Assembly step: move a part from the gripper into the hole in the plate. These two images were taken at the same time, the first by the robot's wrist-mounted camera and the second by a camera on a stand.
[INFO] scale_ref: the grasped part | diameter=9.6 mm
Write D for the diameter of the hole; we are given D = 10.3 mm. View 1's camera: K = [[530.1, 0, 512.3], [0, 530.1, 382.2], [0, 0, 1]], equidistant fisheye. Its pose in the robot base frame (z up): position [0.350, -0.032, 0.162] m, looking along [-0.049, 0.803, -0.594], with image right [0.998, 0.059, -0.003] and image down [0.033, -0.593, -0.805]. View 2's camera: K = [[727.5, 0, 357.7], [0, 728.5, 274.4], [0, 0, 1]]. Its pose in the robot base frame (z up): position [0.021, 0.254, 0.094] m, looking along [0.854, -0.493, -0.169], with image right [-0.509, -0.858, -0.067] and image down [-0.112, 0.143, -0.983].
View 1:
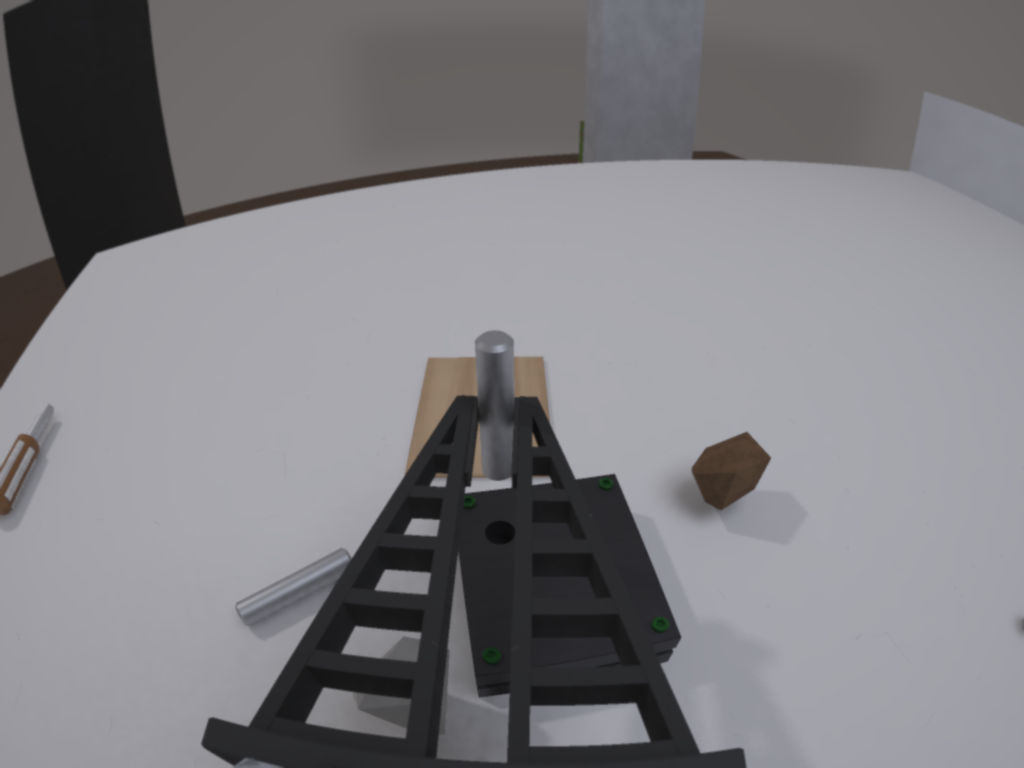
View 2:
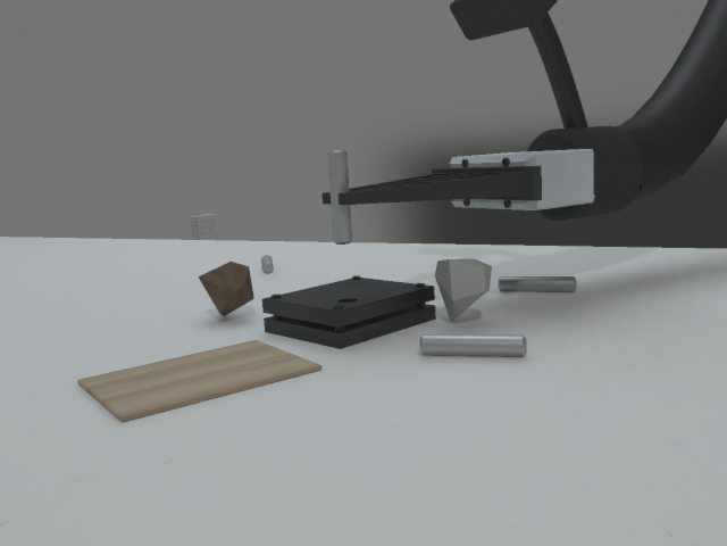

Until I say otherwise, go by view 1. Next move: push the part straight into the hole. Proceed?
Yes. It's lined up and straight, so push it straight in.
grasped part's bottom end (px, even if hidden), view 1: (498, 471)
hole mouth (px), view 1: (500, 532)
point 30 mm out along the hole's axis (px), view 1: (498, 471)
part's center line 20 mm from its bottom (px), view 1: (496, 420)
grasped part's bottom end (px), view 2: (343, 243)
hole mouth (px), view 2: (347, 300)
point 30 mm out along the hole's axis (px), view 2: (343, 242)
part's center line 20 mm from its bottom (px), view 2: (340, 203)
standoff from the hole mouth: 29 mm
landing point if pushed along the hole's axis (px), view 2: (347, 300)
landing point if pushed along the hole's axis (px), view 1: (500, 531)

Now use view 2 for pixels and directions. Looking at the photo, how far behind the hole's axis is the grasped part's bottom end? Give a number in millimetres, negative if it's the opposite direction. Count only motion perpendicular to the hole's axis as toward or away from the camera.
0
